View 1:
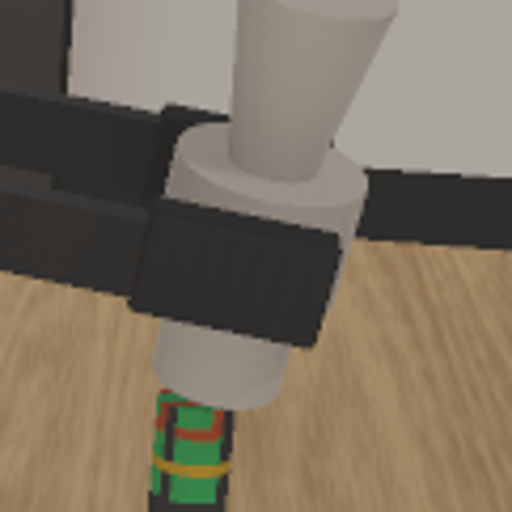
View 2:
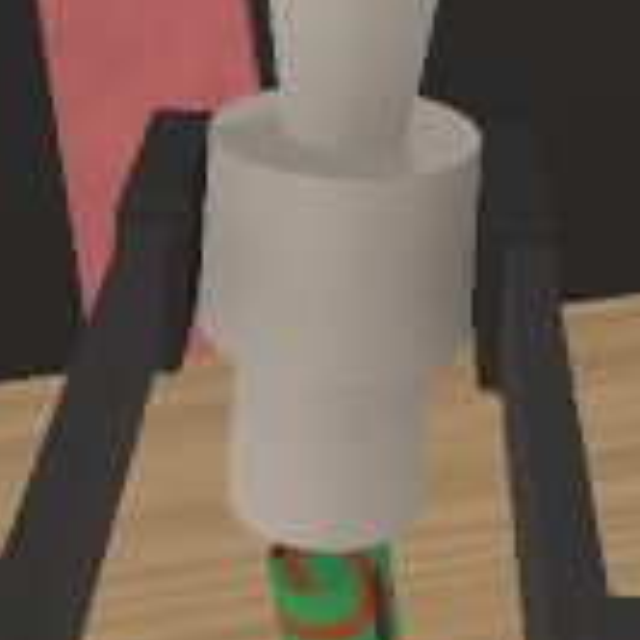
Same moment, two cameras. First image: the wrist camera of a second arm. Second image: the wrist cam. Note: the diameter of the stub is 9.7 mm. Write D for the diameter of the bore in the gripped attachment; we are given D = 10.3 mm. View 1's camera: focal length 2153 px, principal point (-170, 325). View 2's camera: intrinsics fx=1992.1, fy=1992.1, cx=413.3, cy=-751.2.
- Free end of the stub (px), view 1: (197, 398)
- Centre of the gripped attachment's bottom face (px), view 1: (214, 377)
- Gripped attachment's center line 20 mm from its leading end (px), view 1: (253, 233)
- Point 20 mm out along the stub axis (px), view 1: (211, 242)
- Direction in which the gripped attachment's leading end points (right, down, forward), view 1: [-0.14, 0.86, 0.48]
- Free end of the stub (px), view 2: (328, 551)
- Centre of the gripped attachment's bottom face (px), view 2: (324, 500)
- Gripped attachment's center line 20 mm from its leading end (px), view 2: (339, 246)
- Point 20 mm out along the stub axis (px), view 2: (293, 313)
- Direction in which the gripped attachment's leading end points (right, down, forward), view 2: [-0.06, 0.99, -0.10]
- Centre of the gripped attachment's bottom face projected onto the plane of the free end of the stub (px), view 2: (329, 535)
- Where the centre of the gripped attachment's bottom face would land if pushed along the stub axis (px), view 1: (212, 400)

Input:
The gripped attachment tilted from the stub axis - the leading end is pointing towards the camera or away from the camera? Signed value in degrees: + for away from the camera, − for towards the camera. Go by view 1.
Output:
+11

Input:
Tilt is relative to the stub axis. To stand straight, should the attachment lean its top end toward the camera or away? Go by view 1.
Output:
away

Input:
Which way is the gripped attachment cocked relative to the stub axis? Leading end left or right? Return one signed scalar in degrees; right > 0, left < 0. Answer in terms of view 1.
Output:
-8

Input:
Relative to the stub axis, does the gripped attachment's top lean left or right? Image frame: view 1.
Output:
Right

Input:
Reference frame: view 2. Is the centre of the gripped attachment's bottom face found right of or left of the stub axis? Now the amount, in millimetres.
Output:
0.3 mm right
